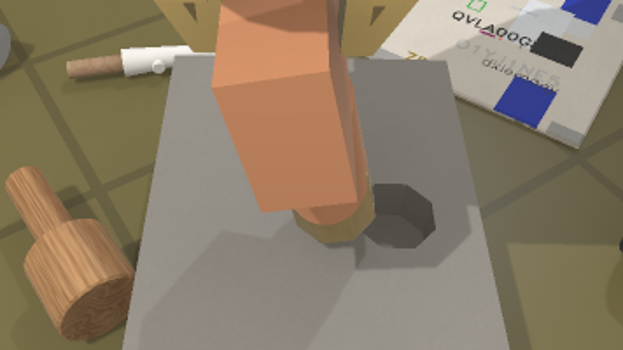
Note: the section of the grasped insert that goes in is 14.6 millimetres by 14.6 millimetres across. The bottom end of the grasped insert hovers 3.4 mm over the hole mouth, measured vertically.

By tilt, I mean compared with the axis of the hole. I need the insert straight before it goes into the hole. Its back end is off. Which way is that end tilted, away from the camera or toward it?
Toward the camera.
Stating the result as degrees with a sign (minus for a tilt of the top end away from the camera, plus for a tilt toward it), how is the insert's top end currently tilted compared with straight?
+3°
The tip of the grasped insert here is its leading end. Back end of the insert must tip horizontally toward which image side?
Right
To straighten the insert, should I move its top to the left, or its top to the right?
Top to the right
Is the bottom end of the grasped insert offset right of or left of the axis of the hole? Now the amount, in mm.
Left, 11.1 mm
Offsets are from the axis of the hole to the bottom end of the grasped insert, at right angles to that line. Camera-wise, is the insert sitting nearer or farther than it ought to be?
nearer
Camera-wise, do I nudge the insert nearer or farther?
farther
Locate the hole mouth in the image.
(394, 214)
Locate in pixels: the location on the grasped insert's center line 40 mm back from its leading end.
(295, 53)
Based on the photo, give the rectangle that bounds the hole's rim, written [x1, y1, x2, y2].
[354, 183, 435, 248]
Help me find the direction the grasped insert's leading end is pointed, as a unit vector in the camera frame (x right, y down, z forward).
[0.21, 0.64, 0.74]
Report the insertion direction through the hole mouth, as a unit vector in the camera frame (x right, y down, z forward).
[-0.01, 0.66, 0.75]
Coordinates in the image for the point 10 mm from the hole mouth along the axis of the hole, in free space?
(402, 182)
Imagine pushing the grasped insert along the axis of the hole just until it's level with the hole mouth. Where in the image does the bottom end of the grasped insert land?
(334, 221)
